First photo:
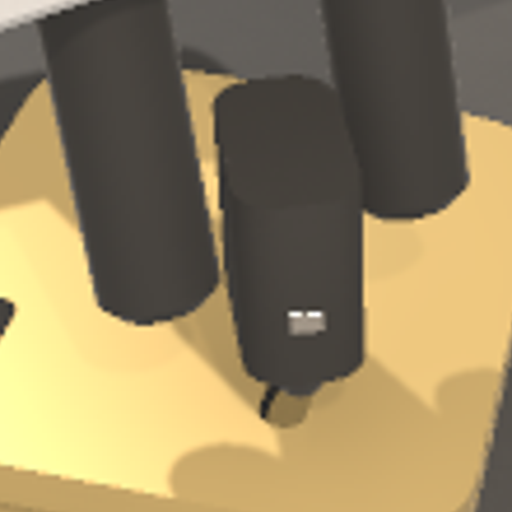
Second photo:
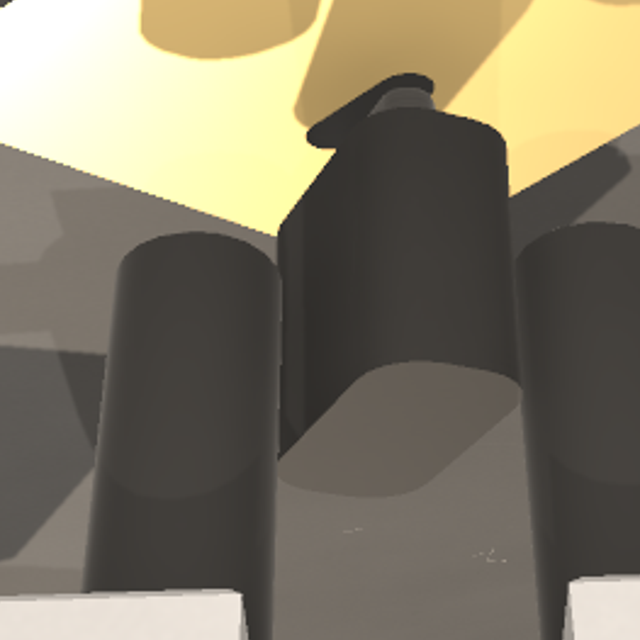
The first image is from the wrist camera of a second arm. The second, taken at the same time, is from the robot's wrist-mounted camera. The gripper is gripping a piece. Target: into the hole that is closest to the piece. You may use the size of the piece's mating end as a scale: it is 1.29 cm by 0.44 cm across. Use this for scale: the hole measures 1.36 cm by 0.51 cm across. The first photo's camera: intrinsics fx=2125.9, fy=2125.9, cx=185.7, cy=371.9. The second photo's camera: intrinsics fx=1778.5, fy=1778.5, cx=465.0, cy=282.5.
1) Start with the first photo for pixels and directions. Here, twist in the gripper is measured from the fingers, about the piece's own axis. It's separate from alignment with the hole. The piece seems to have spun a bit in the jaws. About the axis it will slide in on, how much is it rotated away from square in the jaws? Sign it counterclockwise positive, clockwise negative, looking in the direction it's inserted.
-25.0°
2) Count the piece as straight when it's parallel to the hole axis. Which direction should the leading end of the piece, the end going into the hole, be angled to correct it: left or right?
left
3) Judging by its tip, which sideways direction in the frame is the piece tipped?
Right
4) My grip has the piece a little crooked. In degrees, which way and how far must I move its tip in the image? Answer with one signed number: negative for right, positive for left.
5.9°
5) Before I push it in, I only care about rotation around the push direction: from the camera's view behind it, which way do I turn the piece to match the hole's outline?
Clockwise
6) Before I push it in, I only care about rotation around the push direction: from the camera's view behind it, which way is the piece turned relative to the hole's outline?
Counterclockwise
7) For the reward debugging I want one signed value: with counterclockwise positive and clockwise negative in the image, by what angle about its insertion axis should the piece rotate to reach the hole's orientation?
-20.2°
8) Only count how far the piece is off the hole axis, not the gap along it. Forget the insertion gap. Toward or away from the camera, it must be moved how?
Toward the camera
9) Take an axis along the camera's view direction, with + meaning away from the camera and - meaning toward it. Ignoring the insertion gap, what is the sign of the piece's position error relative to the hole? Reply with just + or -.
+
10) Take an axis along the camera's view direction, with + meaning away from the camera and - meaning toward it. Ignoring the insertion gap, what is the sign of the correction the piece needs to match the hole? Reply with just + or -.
-
